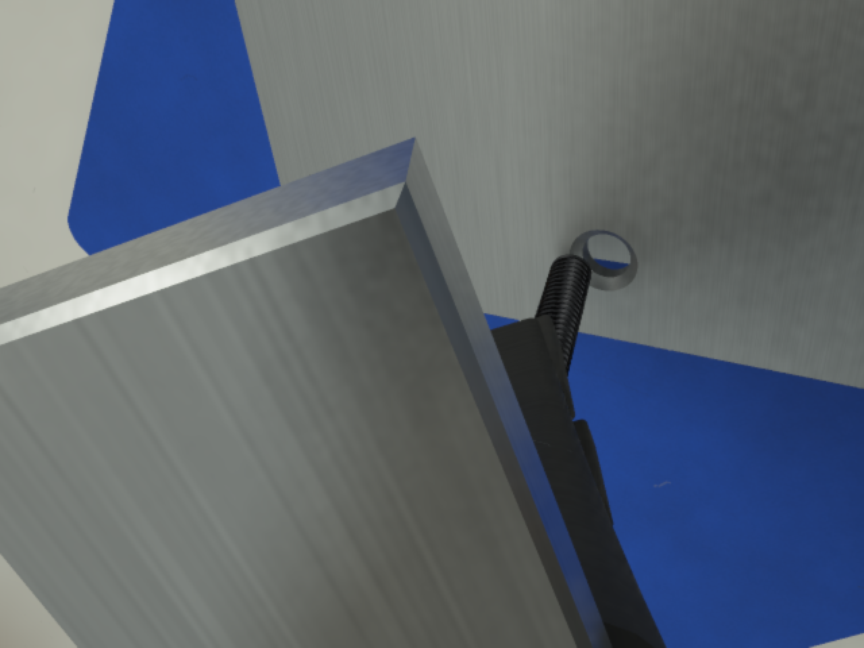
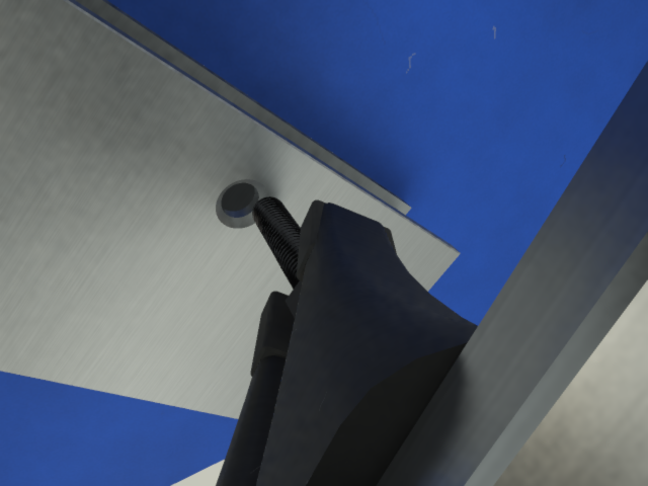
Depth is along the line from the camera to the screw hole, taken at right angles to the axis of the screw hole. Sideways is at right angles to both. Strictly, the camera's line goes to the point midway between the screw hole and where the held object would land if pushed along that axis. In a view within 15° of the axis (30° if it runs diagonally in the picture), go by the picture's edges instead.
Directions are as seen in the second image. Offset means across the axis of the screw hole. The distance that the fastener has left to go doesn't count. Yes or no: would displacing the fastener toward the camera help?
Yes
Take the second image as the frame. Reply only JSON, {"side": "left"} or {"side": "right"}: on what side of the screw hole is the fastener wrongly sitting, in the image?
{"side": "right"}
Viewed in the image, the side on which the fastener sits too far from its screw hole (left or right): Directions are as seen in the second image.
Right
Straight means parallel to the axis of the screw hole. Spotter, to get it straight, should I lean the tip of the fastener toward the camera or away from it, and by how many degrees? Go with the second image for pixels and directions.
Toward the camera, 11°
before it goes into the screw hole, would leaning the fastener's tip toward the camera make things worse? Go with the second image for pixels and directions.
no
